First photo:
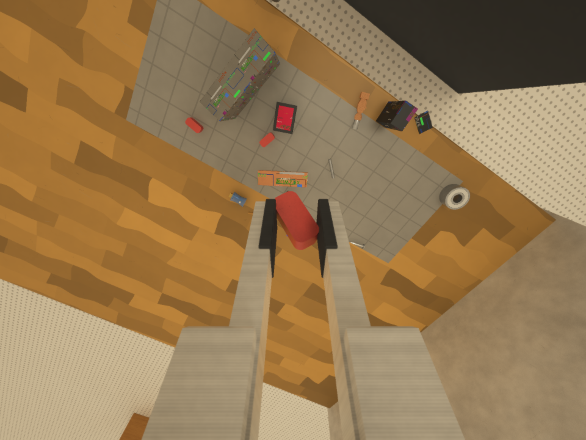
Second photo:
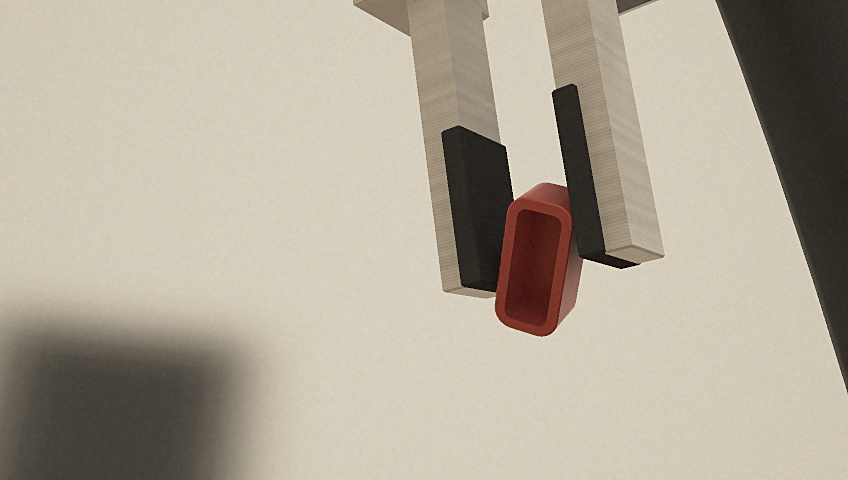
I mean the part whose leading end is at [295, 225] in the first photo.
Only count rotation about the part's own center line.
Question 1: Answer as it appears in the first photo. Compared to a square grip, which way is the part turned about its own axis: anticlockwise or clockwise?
anticlockwise

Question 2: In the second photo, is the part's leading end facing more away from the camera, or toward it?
toward

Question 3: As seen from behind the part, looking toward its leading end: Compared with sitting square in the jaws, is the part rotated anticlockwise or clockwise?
anticlockwise
